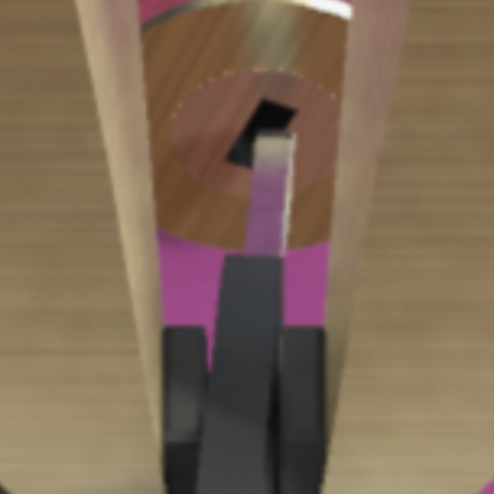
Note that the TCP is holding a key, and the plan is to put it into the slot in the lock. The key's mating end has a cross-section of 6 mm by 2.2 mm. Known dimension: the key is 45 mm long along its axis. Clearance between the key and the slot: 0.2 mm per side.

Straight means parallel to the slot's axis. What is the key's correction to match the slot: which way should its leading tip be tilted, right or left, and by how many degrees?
Left, 4.1 degrees
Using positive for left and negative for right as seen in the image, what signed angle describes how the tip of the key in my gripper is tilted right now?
-4.1°
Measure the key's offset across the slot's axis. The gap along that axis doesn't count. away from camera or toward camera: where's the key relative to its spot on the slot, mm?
toward camera, 2.2 mm
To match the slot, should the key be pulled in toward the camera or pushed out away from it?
Pushed out
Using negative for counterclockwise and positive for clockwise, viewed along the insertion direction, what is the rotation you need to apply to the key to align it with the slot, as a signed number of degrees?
+23.8°
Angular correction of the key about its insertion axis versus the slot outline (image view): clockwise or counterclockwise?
clockwise
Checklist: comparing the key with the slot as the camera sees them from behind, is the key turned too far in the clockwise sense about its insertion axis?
No
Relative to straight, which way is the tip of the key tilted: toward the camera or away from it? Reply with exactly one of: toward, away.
away
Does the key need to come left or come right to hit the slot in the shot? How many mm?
Left, 1.1 mm
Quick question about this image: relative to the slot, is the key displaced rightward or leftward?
It's displaced rightward.
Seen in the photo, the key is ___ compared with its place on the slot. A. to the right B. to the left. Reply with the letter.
A
